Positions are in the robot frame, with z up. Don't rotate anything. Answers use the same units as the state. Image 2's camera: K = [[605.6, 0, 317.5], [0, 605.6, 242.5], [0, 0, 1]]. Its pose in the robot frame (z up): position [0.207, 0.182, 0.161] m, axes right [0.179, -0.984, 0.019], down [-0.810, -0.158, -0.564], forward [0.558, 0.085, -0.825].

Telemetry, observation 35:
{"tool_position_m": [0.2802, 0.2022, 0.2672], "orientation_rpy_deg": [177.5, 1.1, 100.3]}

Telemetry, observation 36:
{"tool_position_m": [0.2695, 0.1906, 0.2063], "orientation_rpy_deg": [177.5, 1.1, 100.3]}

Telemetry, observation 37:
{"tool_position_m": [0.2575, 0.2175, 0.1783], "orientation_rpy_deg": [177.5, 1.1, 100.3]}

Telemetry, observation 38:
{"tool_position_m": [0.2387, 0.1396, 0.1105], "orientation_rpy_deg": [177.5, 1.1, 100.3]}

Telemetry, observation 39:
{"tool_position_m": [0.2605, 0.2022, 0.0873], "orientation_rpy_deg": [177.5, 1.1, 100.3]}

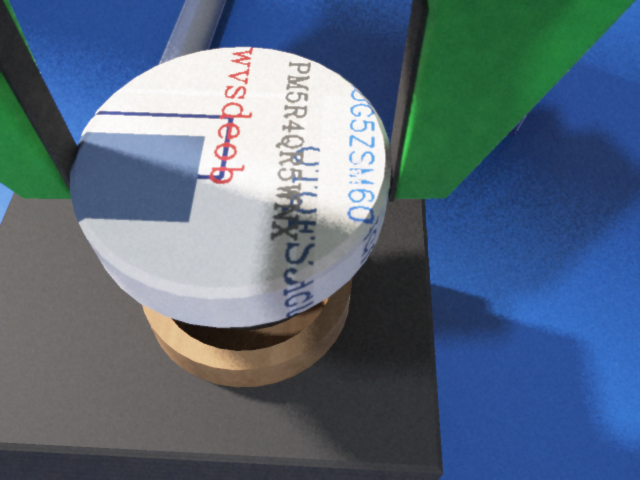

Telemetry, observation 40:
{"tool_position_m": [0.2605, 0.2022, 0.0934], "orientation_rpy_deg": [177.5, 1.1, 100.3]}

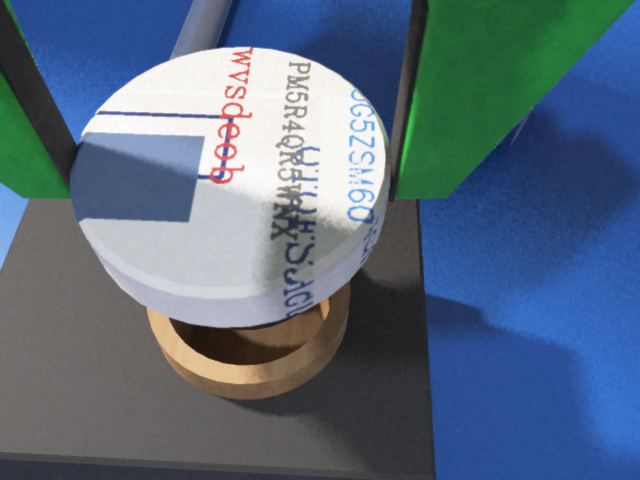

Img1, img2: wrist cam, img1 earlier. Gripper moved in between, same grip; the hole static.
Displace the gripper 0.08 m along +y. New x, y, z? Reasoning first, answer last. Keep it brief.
Now at [0.2605, 0.2022, 0.0934]
Move by [0.0000, 0.0800, 0.0000]
x: 0.2605 + 0.0000 = 0.2605
y: 0.2022 + 0.0800 = 0.2822
z: 0.0934 + 0.0000 = 0.0934
=> [0.2605, 0.2822, 0.0934]

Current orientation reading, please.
[177.5, 1.1, 100.3]
